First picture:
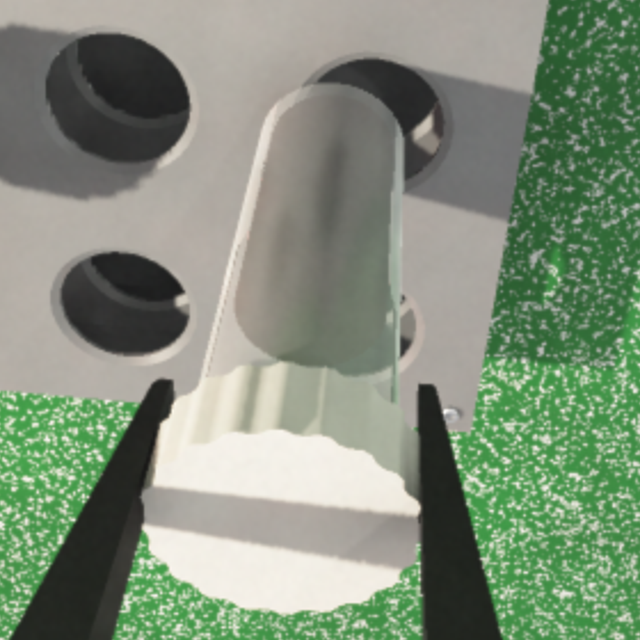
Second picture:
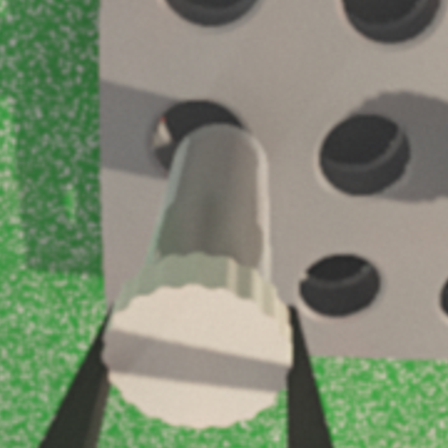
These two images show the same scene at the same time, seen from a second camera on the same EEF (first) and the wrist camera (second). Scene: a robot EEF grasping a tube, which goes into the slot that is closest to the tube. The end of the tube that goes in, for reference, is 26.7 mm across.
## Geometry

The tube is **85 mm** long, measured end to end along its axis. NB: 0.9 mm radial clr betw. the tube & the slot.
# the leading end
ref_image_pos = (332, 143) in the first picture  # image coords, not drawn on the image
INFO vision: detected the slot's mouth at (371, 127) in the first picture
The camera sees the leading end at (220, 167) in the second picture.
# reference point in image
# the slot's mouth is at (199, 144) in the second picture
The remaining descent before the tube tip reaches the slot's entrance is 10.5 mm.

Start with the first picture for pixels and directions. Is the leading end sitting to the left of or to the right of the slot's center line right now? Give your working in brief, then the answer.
Leading end at (332, 143), slot at (371, 127)
Gap along the axis ≈ 10.5 mm
Pushed straight in, it lands at (336, 118)
Its miss has a component of 36.2 px to the left
Scale that way ≈ 5.09 px/mm
Offset = 36.2 / 5.09 = 7.1 mm
=> Left

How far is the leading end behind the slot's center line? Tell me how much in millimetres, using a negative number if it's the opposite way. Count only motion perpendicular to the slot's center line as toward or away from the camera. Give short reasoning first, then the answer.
The first picture: leading end at (332, 143), slot at (371, 127)
The second picture: leading end at (220, 167), slot at (199, 144)
Let g be the gap along the axis, d the offset away from the first picture's camera, and s the offset to the right in the first picture
s ≈ -7.1 mm
In the first picture it looks 3.5 mm out along the axis: 0.45 g + 0.89 d + 0.04 s = 3.5
In the second picture it looks 5.2 mm out along the axis: 0.45 g - 0.89 d + 0.07 s = 5.2
Solving: g = 10.5 mm, d = -1.1 mm
=> -1.1

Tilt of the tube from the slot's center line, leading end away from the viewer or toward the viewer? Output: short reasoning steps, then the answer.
If it were straight, the tube would be seen about 28° from end-on
It's seen about 32° from end-on
Its tail end leans 32 - 28 = 4° away from the viewer, so its leading end points toward the viewer
=> Toward
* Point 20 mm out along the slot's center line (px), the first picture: (367, 177)
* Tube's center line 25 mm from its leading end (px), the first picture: (322, 222)
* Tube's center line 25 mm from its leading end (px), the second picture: (215, 207)
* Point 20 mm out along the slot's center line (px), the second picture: (193, 177)
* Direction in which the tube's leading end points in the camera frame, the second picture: [-0.01, -0.39, 0.92]
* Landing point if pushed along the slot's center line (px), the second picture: (222, 150)

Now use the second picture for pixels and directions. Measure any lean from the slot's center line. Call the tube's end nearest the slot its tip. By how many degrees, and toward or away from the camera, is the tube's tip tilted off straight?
4 degrees, away from the camera.

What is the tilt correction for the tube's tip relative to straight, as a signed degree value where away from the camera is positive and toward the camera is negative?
-4°
